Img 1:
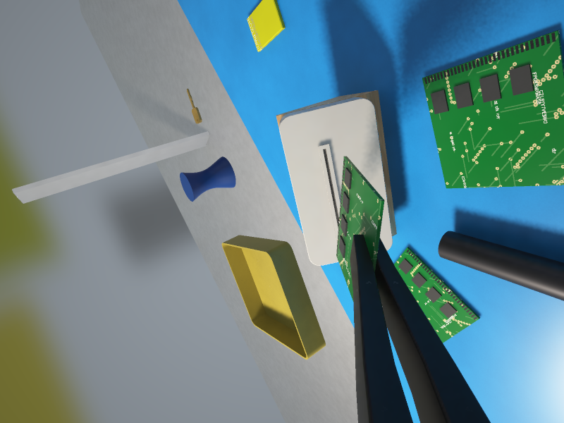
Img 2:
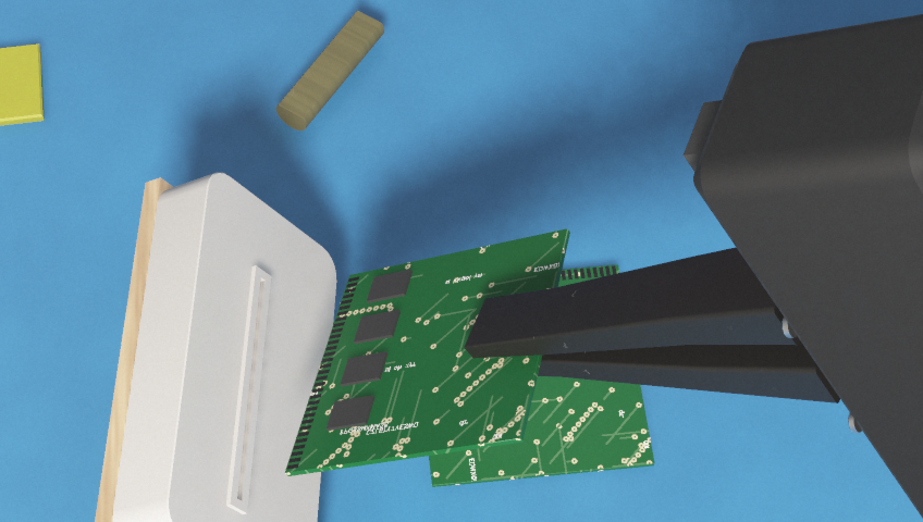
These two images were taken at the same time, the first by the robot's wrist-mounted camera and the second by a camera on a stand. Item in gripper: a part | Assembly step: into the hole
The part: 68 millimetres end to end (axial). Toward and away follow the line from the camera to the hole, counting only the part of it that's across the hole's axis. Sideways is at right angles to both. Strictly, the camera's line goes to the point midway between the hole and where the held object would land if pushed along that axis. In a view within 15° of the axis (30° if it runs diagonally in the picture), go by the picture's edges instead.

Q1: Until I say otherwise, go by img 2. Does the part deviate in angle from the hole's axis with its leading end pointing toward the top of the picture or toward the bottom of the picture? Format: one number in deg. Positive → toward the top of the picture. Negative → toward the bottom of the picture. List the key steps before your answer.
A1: Leading end at (319, 371)
30 mm back along its center line: (415, 354)
If it were straight, that would be at (414, 346)
The difference has a component of 7.8 px toward the bottom of the picture
At about 3.94 px/mm, that's 7.8 / 3.94 = 2.0 mm
Its tail end leans asin(2.0 / 30) = 4° that way, so its leading end points toward the top of the picture
Answer: 4
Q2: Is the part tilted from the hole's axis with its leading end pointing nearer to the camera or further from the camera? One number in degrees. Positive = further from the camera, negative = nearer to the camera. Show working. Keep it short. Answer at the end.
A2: If it were straight, the part would be seen about 56° from end-on
It's seen about 55° from end-on
Its tail end leans 56 - 55 = 1° nearer to the camera, so its leading end points further from the camera
Answer: 1
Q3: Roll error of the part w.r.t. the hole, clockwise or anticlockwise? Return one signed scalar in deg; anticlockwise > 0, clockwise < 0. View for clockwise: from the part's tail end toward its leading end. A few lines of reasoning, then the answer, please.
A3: Across its leading end, its midline runs from (287, 470) to (349, 280)
Matched to the hole, that would run from (303, 484) to (334, 265)
So it's rolled about 13° clockwise
Answer: -13
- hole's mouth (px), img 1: (333, 197)
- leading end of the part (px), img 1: (341, 208)
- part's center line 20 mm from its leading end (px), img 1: (348, 223)
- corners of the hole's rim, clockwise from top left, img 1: (323, 150), (326, 150), (343, 239), (340, 240)
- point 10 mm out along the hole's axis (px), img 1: (336, 202)
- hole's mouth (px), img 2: (251, 385)
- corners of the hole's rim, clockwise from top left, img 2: (260, 280), (264, 283), (242, 497), (237, 495)
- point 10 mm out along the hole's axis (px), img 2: (281, 377)
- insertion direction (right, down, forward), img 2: [-0.84, 0.24, 0.48]
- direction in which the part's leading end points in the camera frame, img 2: [-0.85, 0.18, 0.50]
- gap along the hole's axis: 21.8 mm
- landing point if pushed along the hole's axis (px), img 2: (253, 389)
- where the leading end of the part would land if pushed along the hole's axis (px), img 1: (335, 197)
